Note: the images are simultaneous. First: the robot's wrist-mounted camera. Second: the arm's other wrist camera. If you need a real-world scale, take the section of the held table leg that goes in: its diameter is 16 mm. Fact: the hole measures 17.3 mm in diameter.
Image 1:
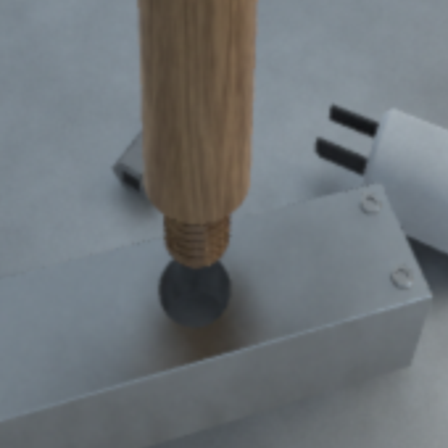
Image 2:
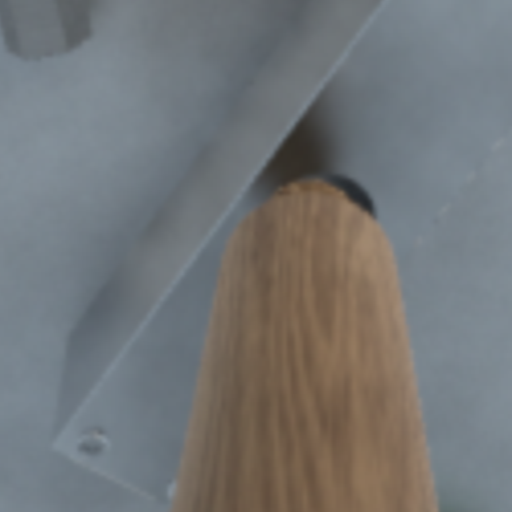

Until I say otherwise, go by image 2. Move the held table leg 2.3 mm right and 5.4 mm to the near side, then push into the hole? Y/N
No. That move goes the wrong way. Swing the held table leg's back end 4 degrees right and 9 degrees to the far side, pivoting on its tip. Move the held table leg 2.3 mm right and 5.4 mm to the far side. Then slide it straight in.
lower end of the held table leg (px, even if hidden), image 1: (197, 238)
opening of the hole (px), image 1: (194, 288)
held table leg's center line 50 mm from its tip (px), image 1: (197, 74)
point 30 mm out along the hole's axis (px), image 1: (193, 219)
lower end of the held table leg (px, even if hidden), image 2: (309, 227)
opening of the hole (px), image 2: (323, 221)
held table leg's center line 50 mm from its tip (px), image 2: (306, 371)
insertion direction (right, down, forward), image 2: [-0.04, -0.40, 0.91]
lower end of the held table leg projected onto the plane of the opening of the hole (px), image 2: (302, 195)
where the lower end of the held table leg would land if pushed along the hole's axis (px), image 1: (197, 262)
